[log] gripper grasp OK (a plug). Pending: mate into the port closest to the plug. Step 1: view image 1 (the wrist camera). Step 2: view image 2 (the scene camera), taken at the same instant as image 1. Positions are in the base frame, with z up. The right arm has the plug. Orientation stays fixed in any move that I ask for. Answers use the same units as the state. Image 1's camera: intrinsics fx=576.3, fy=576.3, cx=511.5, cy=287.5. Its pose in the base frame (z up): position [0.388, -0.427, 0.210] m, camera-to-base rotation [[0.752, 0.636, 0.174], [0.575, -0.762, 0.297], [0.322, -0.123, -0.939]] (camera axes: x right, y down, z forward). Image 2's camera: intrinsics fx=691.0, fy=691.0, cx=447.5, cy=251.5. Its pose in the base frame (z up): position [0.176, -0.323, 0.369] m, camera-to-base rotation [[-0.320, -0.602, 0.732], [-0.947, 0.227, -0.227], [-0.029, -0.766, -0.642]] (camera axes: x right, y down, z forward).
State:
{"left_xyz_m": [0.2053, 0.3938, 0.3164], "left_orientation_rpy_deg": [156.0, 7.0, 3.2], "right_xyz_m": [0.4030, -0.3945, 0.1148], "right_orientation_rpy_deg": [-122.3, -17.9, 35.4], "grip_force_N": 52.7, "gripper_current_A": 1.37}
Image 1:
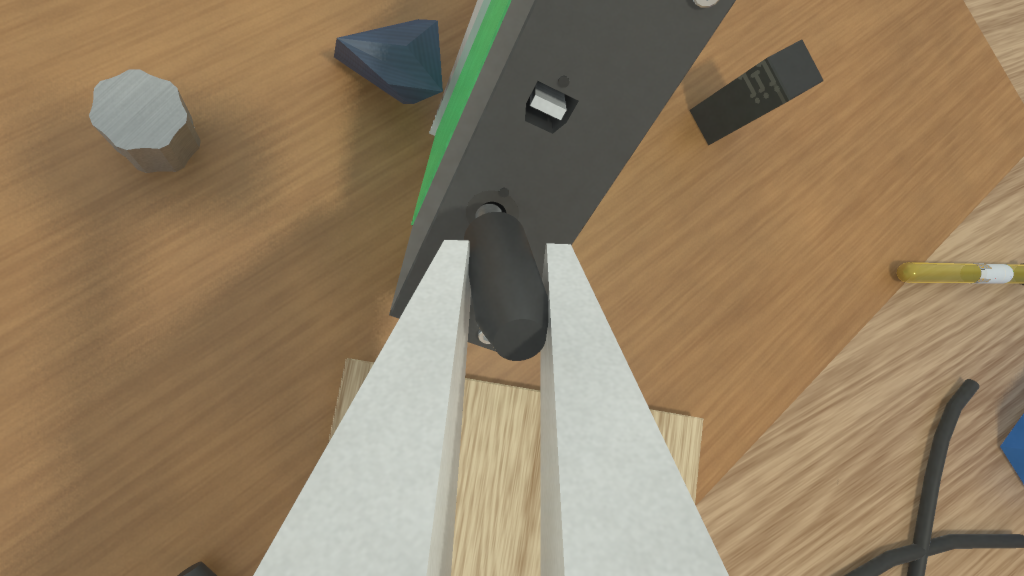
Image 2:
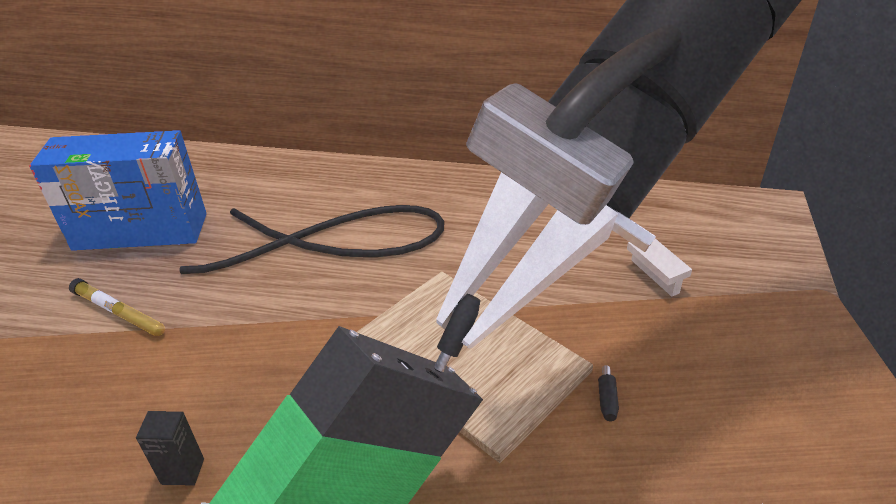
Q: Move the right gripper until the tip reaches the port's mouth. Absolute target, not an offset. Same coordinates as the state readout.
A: [0.4037, -0.3925, 0.1116]
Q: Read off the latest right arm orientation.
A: [-122.3, -17.9, 35.4]
